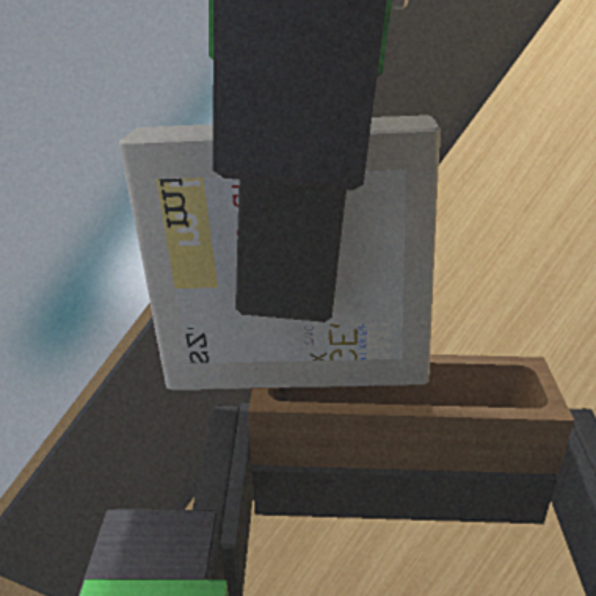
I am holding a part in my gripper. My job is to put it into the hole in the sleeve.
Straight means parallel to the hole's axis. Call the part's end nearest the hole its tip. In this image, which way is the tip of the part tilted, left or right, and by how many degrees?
Right, 3.4 degrees
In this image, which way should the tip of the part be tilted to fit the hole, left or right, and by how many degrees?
Left, 3.4 degrees
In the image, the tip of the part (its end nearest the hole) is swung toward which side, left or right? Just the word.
right
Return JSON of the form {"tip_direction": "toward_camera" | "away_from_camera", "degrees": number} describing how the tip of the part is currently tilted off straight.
{"tip_direction": "toward_camera", "degrees": 2.8}
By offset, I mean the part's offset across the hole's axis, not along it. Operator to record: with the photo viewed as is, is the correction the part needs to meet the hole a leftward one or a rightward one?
Rightward
